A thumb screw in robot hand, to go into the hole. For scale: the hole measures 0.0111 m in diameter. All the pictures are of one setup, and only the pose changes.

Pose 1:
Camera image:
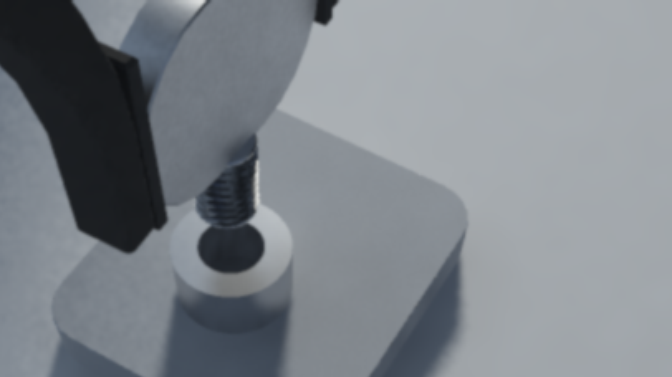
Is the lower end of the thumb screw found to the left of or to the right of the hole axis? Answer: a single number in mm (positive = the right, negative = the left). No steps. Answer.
-0.1
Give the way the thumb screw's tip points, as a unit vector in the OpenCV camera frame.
[-0.07, 0.47, 0.88]

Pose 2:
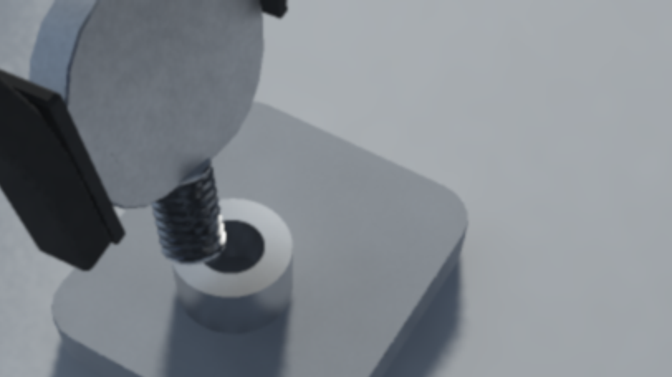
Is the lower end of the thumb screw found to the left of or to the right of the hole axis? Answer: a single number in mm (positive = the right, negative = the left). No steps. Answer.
-5.8
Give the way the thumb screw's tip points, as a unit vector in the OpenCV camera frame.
[0.06, 0.71, 0.70]

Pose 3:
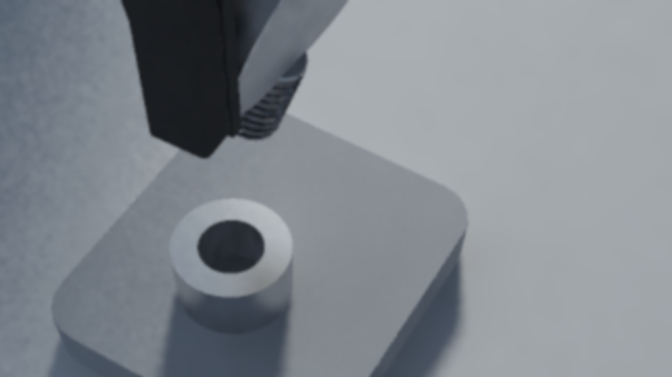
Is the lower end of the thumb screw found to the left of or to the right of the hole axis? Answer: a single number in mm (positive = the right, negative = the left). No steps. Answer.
4.2
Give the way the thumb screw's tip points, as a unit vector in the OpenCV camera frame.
[-0.35, 0.36, 0.86]

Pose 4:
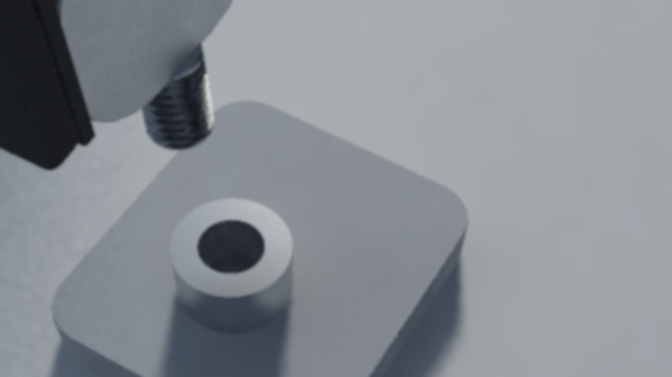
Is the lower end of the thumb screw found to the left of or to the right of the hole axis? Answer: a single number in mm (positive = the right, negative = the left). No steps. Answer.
-5.5
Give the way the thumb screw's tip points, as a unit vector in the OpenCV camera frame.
[-0.02, 0.43, 0.90]

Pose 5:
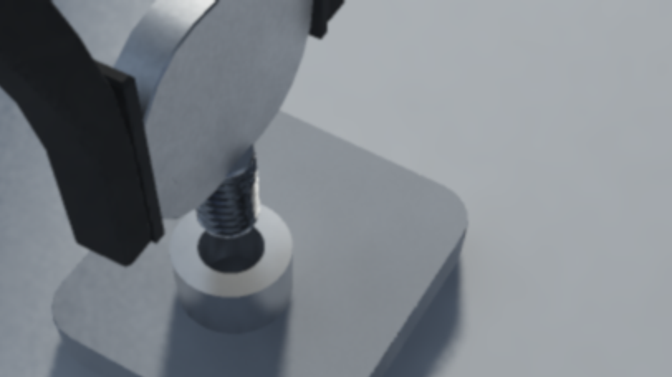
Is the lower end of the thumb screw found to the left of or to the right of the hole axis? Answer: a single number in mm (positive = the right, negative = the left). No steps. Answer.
0.0
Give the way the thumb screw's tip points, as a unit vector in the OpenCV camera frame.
[-0.03, 0.46, 0.88]

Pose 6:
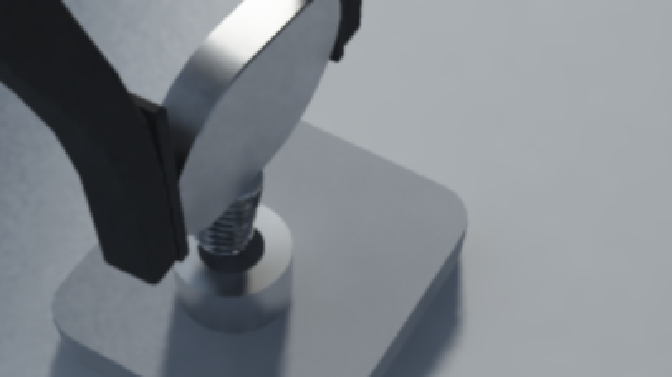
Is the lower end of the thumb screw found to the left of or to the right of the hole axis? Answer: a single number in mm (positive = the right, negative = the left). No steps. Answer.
-1.3
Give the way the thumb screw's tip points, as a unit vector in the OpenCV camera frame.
[-0.21, 0.46, 0.86]

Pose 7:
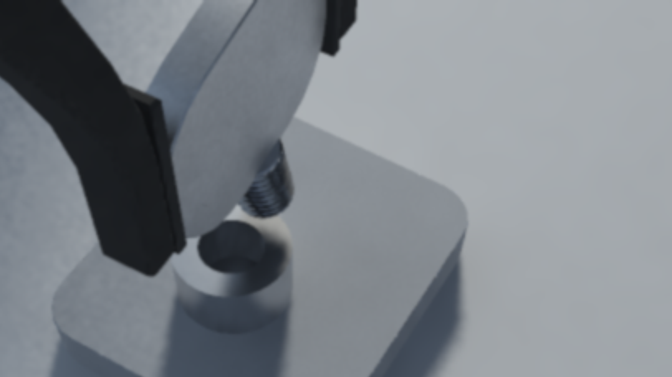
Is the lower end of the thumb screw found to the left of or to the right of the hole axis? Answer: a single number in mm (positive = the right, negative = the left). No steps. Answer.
6.2
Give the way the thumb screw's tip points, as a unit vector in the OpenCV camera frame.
[0.09, 0.26, 0.96]

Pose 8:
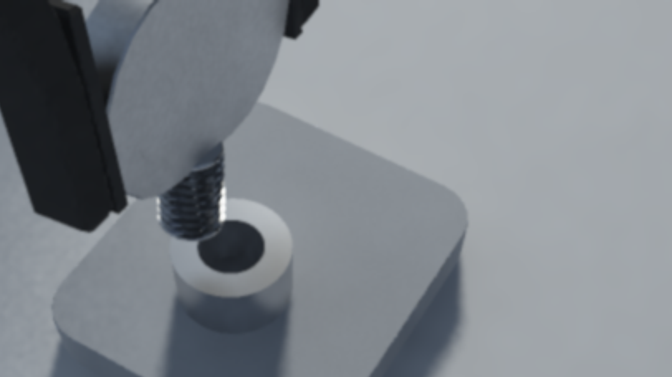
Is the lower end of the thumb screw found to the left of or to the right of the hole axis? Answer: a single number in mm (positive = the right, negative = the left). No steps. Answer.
-5.7
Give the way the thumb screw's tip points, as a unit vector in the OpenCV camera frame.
[-0.10, 0.59, 0.80]
